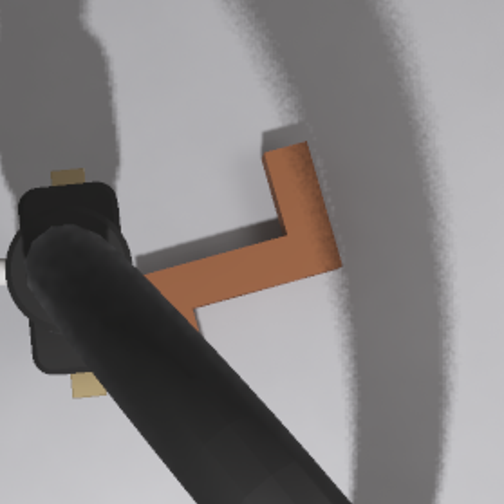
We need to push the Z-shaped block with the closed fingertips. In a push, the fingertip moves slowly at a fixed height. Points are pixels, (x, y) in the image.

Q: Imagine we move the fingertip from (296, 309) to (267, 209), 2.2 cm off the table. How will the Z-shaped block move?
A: It slides, and turns counterclockwise by about 35° (seen from above).
